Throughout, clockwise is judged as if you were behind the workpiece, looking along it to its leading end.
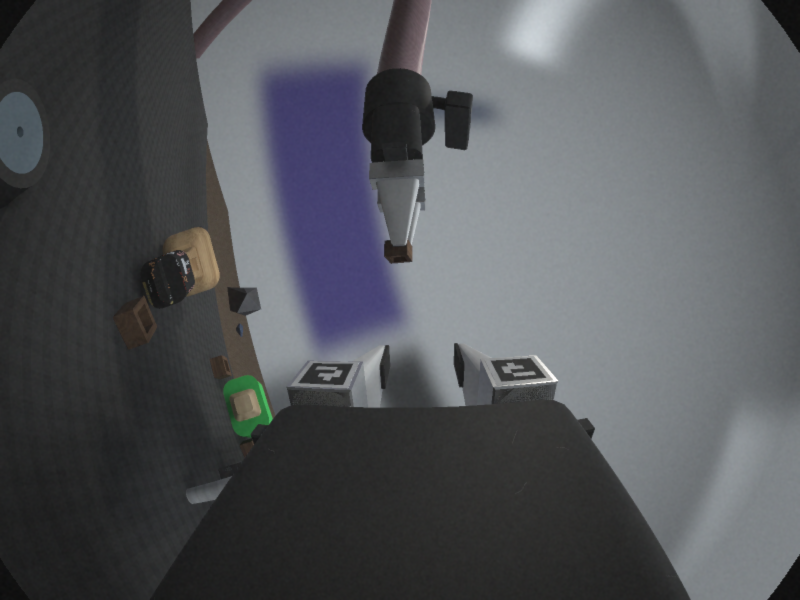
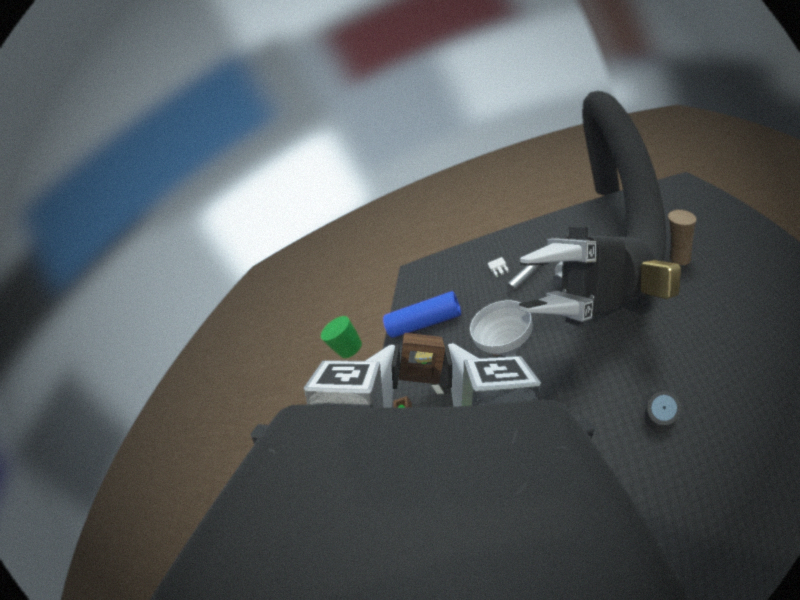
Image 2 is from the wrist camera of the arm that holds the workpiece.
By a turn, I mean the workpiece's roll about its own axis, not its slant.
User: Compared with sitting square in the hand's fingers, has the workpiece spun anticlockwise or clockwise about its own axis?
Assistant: Clockwise
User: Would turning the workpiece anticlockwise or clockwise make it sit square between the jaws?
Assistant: Anticlockwise
